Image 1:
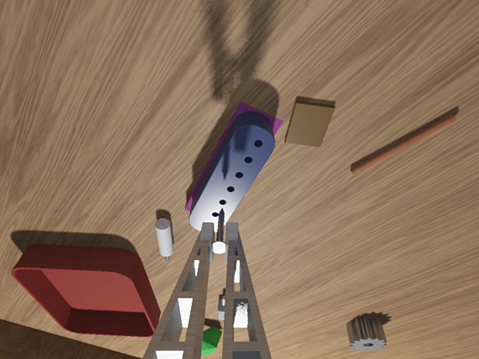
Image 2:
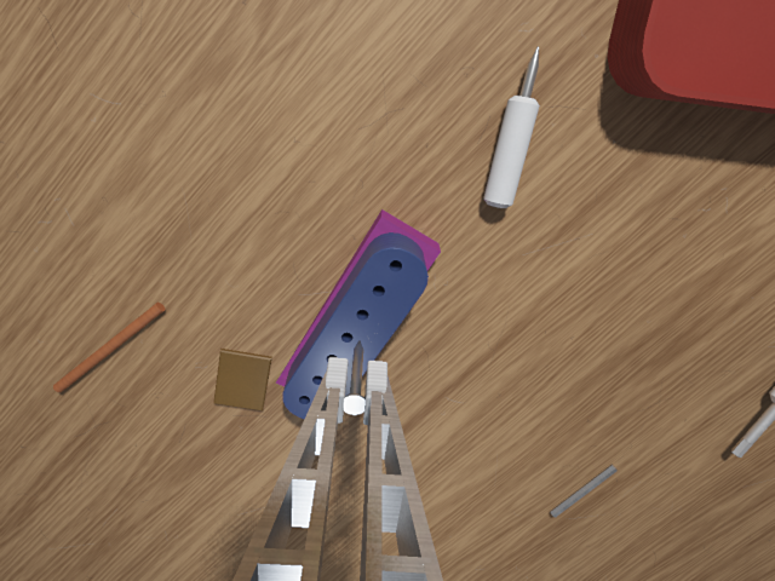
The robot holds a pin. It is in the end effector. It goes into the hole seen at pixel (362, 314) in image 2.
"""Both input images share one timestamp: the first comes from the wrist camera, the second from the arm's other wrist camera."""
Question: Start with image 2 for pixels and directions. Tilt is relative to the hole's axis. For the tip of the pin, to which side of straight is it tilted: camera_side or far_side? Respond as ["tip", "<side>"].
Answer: ["tip", "camera_side"]
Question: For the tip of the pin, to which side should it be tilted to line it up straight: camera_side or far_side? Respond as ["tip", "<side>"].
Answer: ["tip", "far_side"]
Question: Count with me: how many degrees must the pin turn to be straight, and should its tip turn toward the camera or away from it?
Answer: 6 degrees, away from the camera.
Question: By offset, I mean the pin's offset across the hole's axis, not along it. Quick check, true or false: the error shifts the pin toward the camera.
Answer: False
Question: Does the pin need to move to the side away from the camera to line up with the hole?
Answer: No
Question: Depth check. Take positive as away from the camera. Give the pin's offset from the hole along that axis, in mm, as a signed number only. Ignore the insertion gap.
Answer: +5.4
